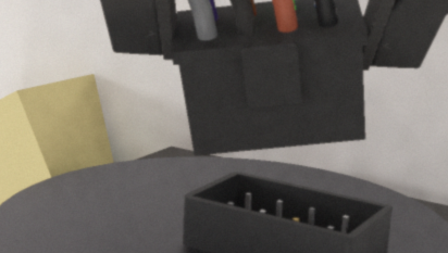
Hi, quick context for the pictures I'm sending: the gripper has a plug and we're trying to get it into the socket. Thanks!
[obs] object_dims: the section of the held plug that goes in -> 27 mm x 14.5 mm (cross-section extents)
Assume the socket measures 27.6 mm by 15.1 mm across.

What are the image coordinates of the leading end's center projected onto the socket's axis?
[293, 133]
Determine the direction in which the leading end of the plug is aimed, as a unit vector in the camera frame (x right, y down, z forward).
[0.11, 0.81, 0.57]
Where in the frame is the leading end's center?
[277, 124]
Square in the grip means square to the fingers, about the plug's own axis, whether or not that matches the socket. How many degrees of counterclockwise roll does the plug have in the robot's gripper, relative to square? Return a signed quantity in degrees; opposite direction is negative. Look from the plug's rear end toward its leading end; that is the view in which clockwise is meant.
1
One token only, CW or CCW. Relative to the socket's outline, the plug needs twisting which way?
CW
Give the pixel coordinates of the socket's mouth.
[288, 201]
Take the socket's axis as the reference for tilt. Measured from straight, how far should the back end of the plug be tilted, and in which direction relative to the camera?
18°, away from the camera
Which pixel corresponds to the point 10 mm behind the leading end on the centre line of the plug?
[272, 70]
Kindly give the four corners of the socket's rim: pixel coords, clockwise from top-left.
[191, 195], [237, 173], [385, 206], [348, 234]
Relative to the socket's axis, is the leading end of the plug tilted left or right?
Right
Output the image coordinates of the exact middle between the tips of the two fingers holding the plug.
[266, 48]
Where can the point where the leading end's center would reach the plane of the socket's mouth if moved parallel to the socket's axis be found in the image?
[273, 190]
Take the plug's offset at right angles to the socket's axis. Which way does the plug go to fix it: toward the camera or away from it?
Toward the camera, 4.9 mm.
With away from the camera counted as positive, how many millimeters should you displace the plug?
-4.9 mm
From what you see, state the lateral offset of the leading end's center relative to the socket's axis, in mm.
5.6
